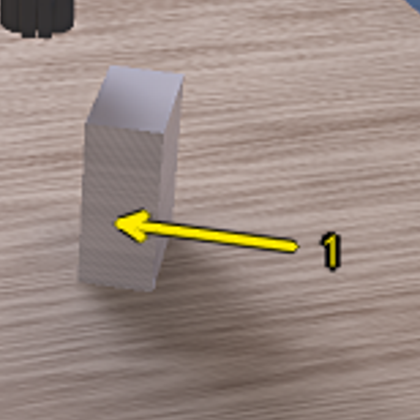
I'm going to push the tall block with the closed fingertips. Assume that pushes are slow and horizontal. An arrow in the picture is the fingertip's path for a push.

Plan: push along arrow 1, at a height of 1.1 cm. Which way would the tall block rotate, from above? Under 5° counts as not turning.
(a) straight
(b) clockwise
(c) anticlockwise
c
